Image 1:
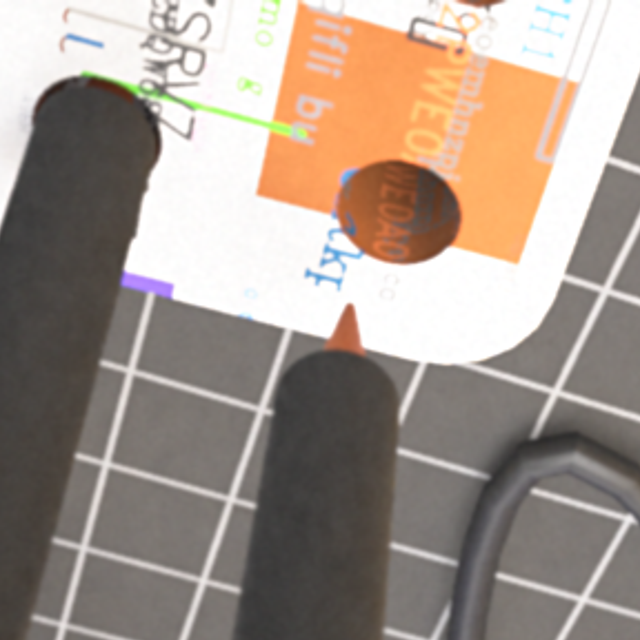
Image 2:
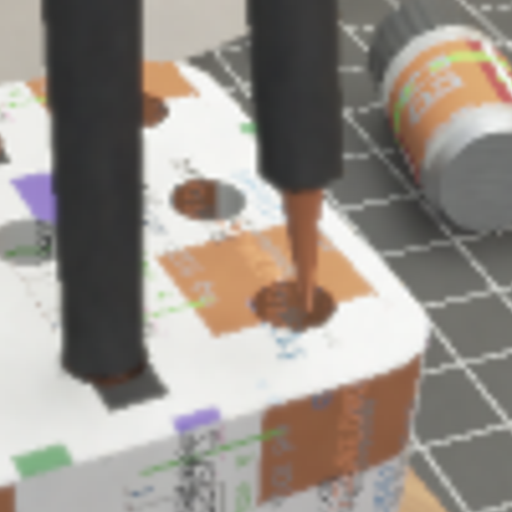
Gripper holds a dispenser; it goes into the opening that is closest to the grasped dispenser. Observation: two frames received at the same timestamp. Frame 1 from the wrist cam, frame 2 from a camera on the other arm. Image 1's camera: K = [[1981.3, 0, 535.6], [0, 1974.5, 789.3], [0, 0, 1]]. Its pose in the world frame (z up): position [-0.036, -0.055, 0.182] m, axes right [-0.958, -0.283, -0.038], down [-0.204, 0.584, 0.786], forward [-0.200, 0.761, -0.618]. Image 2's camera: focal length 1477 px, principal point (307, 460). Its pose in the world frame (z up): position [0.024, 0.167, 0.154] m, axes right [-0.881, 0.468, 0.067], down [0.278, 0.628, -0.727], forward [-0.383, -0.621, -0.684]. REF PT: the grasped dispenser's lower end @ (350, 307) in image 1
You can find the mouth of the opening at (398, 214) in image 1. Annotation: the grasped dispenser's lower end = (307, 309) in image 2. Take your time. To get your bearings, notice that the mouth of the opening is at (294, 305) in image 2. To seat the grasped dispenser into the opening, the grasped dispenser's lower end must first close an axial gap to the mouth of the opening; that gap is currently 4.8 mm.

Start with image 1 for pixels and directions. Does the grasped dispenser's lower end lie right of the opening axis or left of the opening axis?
Left

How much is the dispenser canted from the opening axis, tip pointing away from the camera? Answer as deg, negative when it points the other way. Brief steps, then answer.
If it were straight, the dispenser would be seen about 39° from end-on
It's seen about 26° from end-on
Its rear end leans 39 - 26 = 13° closer to the camera, so its tip points farther from the camera
Final answer: +13

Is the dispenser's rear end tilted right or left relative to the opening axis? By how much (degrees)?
Right, 1°

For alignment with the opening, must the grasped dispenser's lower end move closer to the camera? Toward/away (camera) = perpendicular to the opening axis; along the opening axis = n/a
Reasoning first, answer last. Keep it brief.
Image 1: tip at (350, 307), opening at (398, 214)
Image 2: tip at (307, 309), opening at (294, 305)
Let g be the gap along the axis, d the offset away from image 1's camera, and s the offset to the right in image 1
s ≈ -2.9 mm
In image 1 it looks 7.9 mm out along the axis: 0.59 g + 0.81 d + 0.01 s = 7.9
In image 2 it looks -0.3 mm out along the axis: 0.8 g - 0.49 d + 0.36 s = -0.3
Solving: g = 4.8 mm, d = 6.3 mm
Final answer: Yes
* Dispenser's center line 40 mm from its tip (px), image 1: (316, 575)
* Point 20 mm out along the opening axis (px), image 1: (377, 374)
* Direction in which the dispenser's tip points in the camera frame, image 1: [-0.02, -0.64, 0.77]
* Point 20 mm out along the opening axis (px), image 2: (305, 161)
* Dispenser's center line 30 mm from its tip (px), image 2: (294, 50)
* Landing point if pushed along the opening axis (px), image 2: (304, 341)
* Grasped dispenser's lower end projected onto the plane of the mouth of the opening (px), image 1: (355, 271)

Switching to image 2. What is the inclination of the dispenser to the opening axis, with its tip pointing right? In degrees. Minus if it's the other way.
+7
